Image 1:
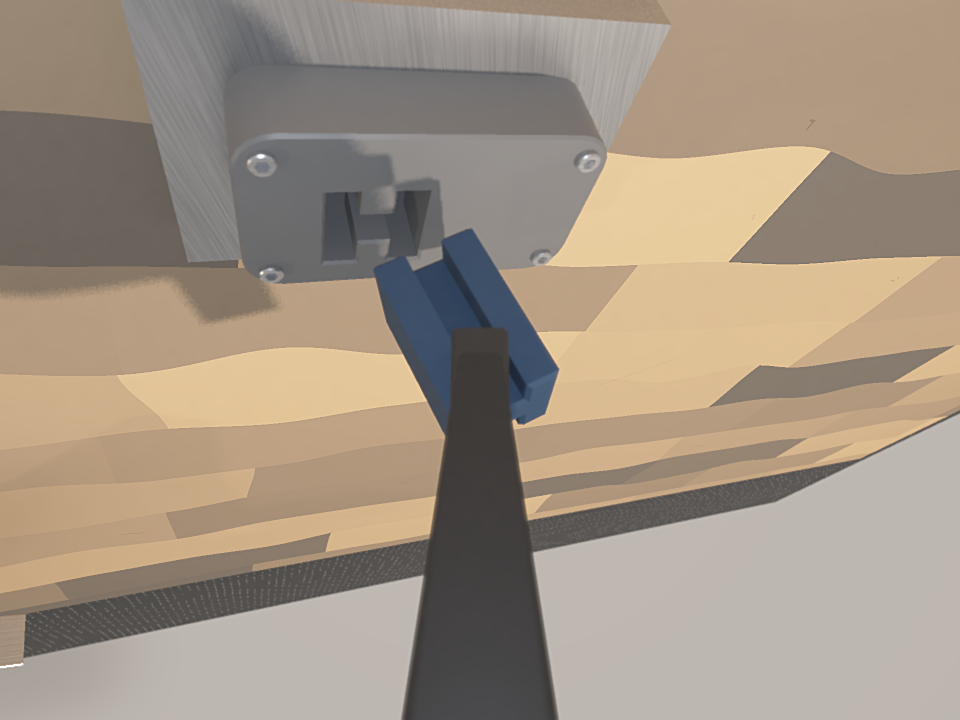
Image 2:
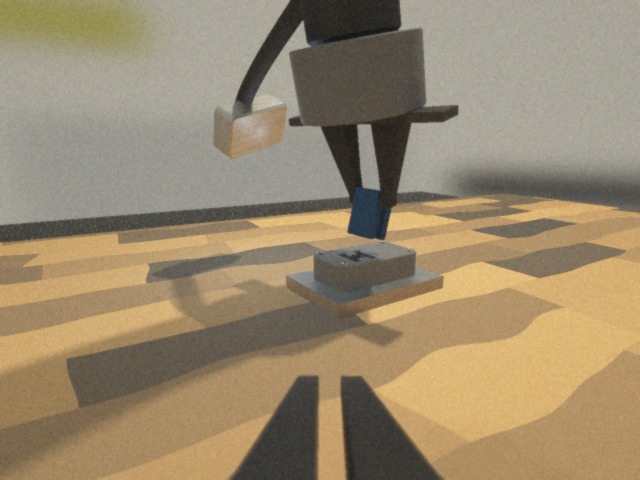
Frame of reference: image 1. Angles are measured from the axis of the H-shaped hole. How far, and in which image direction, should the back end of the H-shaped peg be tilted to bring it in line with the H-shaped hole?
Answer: 13.0° to the left
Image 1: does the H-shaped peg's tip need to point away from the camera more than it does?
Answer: yes
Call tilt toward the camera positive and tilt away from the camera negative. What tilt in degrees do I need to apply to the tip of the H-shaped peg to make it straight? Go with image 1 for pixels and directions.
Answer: -3.2°
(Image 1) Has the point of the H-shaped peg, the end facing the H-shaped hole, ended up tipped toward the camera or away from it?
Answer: Toward the camera
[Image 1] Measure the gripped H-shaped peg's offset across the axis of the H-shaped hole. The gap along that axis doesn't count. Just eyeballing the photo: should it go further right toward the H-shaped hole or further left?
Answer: It should go further left.
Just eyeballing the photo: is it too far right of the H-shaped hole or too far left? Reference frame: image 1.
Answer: It's too far right.
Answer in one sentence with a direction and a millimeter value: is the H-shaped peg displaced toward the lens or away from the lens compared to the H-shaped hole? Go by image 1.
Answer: It is displaced 1.0 mm away from the lens.
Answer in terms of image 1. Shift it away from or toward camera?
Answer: Toward
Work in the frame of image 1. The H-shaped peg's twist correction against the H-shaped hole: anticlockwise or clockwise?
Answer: The twist correction is clockwise.
